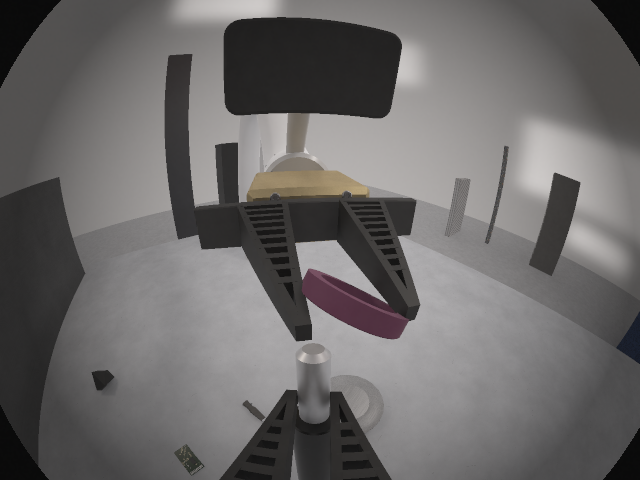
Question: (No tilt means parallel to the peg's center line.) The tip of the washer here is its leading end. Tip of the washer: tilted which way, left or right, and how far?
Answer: 26° to the left

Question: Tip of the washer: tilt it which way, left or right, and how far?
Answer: 26° to the right

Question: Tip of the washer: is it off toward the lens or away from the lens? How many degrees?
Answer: Toward the lens, 7°

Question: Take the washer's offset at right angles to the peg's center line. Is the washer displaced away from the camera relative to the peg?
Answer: No

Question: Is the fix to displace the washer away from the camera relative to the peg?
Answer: Yes

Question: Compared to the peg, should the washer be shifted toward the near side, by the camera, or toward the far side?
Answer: Toward the far side, 2.0 mm.

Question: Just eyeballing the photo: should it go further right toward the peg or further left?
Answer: It should go further left.
